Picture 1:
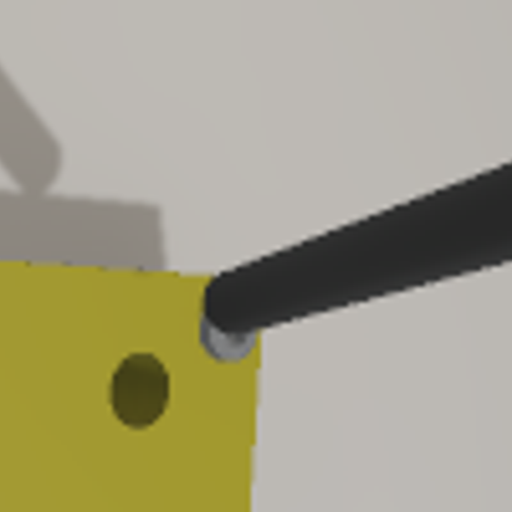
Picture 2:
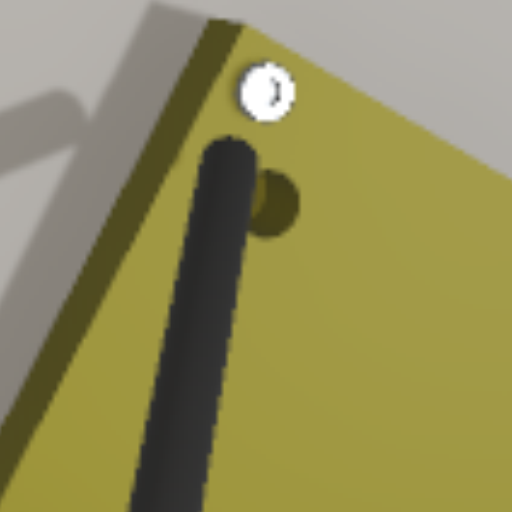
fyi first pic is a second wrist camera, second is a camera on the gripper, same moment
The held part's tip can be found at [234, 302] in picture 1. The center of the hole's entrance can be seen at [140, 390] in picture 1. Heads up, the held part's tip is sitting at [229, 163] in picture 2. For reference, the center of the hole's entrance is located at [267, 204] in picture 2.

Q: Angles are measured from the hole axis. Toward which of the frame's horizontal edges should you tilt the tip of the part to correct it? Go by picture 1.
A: Toward the top edge

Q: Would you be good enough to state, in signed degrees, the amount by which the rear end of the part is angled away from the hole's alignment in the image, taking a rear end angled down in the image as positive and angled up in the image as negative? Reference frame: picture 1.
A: -5°

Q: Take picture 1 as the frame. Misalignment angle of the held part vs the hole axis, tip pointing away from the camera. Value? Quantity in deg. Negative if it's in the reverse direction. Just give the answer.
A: +29
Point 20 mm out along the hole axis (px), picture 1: [274, 407]
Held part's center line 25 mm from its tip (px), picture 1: [302, 280]
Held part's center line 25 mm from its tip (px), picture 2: [208, 278]
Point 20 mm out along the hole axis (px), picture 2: [318, 226]
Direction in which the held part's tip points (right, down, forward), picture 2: [0.10, -0.65, 0.75]
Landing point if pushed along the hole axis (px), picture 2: [203, 153]
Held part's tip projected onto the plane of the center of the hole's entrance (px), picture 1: [158, 296]
